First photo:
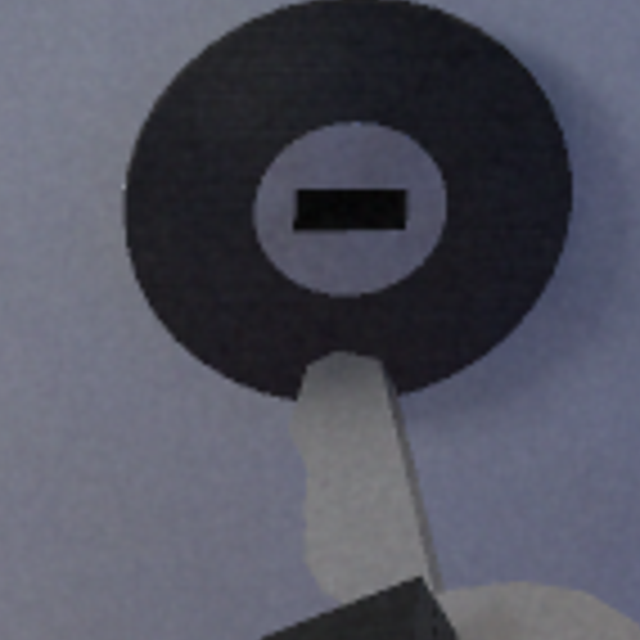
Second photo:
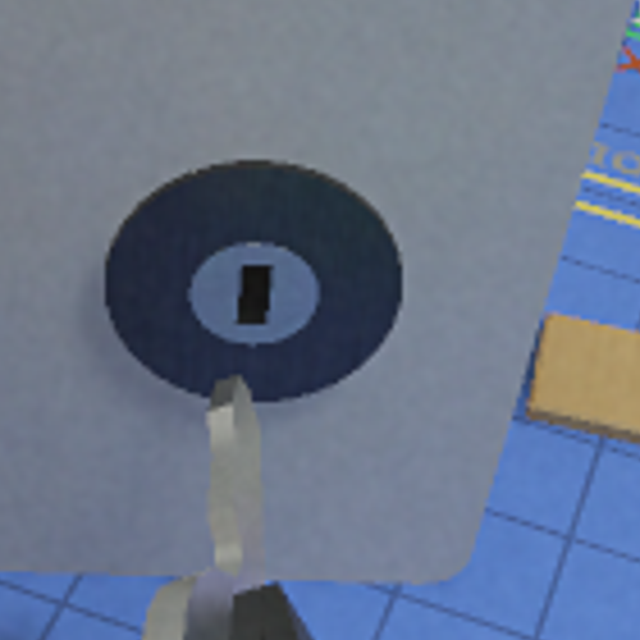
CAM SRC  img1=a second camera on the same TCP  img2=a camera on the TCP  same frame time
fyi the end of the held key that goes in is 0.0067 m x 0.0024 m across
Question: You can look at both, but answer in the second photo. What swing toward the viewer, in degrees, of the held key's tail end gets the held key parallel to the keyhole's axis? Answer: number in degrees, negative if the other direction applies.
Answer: 1

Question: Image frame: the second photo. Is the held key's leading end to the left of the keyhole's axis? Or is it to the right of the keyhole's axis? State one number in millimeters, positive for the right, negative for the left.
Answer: -2.4

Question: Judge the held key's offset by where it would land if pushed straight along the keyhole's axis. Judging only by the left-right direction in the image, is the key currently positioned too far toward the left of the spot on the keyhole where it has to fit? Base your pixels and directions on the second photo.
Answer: Yes

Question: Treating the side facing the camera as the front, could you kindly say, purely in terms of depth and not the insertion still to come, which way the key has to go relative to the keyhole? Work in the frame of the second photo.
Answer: Toward the back

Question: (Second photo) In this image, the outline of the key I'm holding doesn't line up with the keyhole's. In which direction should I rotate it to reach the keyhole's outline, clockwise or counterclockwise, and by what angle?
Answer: Clockwise, 29°.

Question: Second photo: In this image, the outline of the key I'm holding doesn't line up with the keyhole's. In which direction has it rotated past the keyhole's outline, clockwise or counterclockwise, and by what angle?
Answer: Counterclockwise, 29°.
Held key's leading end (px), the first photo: (331, 372)
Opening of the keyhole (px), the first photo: (351, 209)
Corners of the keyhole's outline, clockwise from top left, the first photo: (295, 188), (408, 188), (406, 230), (293, 231)
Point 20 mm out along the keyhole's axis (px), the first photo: (383, 373)
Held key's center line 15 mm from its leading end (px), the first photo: (360, 522)
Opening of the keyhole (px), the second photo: (254, 295)
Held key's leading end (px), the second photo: (232, 385)
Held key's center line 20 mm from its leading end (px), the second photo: (235, 554)
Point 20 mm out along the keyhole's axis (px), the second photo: (260, 440)
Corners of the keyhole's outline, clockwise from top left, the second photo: (241, 264), (273, 265), (266, 324), (236, 323)
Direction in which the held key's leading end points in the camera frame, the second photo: [-0.04, -0.83, 0.56]
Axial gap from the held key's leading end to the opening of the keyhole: 15.6 mm
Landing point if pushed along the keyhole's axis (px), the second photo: (229, 273)
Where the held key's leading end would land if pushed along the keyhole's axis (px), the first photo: (311, 245)

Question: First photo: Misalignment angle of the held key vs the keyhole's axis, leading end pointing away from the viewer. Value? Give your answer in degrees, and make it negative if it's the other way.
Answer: 0
